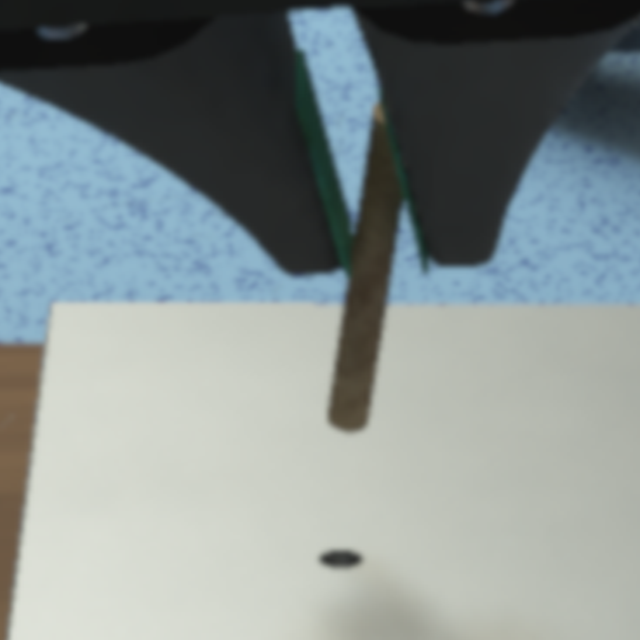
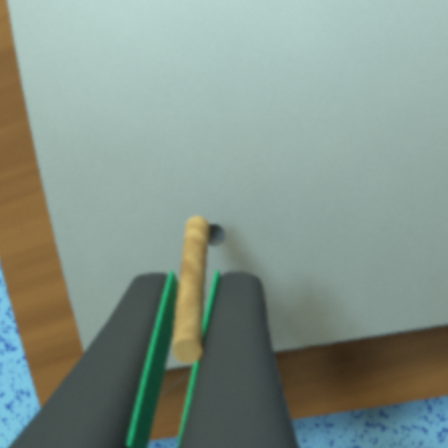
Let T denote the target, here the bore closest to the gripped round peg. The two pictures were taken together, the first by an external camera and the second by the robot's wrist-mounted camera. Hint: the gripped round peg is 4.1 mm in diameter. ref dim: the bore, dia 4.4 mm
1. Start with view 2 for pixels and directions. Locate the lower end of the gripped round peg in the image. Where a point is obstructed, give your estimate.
[197, 227]
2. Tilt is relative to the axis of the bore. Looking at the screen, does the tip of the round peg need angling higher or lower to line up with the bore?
Lower
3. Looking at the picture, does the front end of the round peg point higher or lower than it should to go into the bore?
higher
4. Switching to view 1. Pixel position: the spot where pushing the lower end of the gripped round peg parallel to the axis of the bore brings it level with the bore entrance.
[346, 540]
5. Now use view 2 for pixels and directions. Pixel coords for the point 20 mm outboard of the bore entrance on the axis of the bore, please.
[190, 261]
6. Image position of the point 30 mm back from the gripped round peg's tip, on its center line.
[188, 323]
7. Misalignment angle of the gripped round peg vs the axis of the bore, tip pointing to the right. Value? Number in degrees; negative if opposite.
-8
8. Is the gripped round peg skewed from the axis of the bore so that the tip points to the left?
Yes
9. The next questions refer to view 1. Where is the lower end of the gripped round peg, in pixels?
[347, 418]
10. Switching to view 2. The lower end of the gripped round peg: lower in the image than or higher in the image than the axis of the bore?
Higher
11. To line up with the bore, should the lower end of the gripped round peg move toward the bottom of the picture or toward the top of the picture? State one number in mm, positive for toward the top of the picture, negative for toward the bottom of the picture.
-4
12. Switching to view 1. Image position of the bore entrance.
[340, 559]
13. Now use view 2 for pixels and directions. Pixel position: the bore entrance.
[213, 235]
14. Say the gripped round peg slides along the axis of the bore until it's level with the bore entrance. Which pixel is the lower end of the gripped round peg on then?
[212, 212]
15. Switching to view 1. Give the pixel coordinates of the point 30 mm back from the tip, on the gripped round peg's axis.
[385, 172]
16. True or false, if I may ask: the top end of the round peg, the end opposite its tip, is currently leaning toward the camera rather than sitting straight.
True
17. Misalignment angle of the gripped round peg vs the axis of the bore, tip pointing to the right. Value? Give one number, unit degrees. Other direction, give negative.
-6
